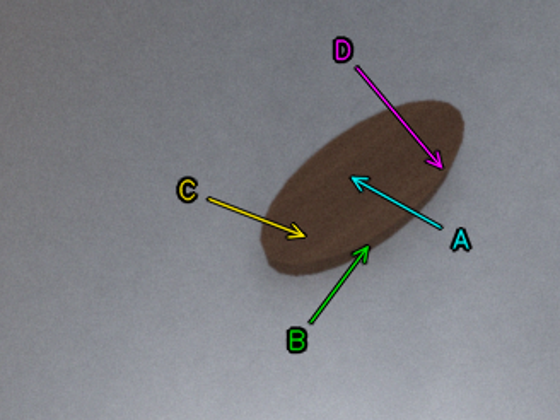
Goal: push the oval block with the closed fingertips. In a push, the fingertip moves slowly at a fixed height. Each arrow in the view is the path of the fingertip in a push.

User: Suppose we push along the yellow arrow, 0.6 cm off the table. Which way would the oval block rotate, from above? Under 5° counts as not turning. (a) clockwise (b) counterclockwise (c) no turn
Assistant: b
